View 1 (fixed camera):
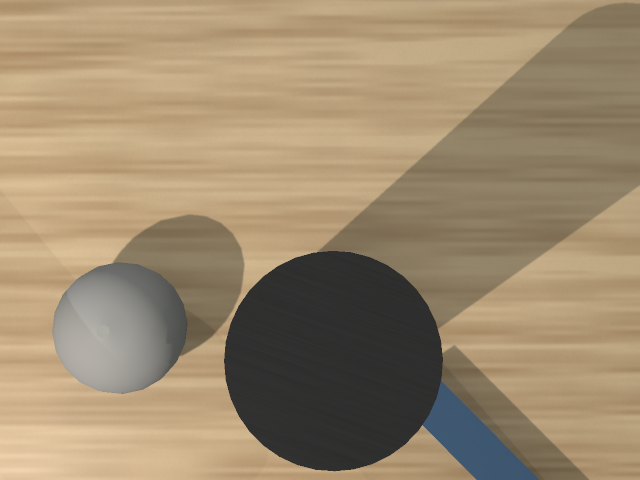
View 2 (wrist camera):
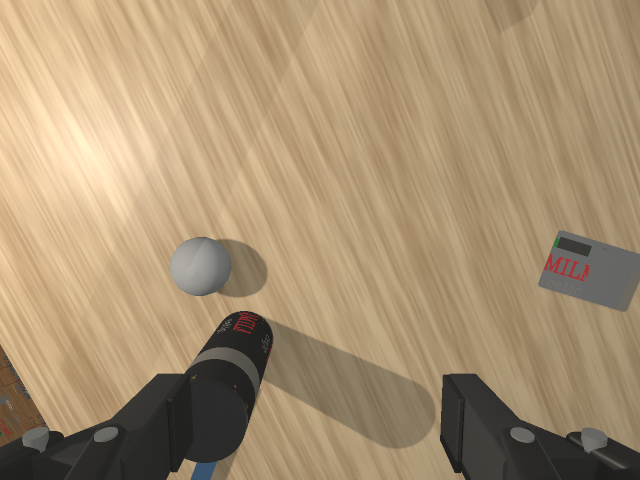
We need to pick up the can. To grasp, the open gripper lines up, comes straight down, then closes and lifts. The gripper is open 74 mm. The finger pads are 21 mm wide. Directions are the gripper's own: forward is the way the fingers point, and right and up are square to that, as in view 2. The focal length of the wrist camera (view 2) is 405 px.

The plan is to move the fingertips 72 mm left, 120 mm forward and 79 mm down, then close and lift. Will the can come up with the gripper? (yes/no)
yes
